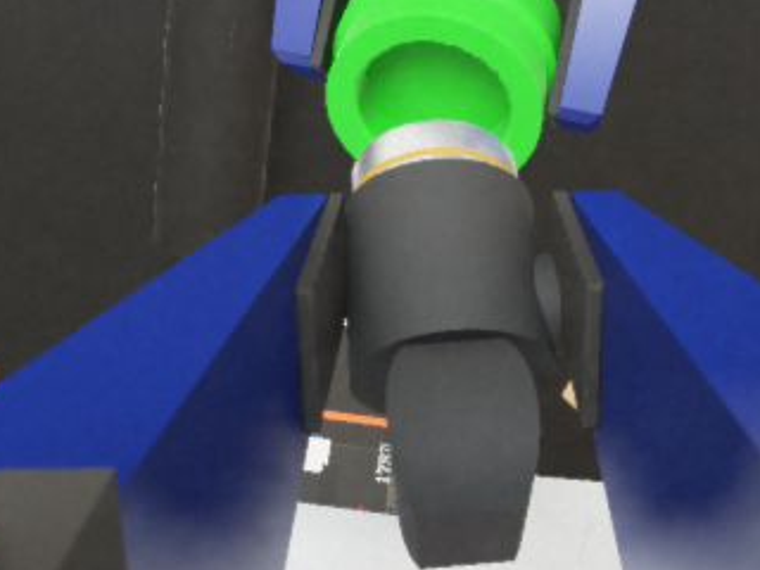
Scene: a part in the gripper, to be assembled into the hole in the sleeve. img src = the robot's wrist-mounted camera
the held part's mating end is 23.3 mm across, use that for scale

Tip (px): [433, 169]
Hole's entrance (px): [432, 111]
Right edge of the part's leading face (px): [508, 172]
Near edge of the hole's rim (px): [449, 47]
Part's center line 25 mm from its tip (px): [448, 323]
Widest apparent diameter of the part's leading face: 154 px
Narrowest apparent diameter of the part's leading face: 91 px
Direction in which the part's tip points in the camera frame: [-0.09, -0.82, 0.56]
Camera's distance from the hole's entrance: 16.2 cm
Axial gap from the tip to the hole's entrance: 14 mm
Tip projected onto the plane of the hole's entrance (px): [448, 112]
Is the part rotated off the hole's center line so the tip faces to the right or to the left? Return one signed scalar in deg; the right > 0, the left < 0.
-16
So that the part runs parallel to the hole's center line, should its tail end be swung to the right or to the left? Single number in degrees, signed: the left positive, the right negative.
+16
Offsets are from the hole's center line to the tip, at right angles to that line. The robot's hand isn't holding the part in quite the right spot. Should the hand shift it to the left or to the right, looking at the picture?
It should shift it to the left.
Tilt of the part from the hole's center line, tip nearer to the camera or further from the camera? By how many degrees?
12° nearer
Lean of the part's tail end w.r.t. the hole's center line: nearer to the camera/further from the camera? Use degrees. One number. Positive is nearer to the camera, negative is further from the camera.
-12
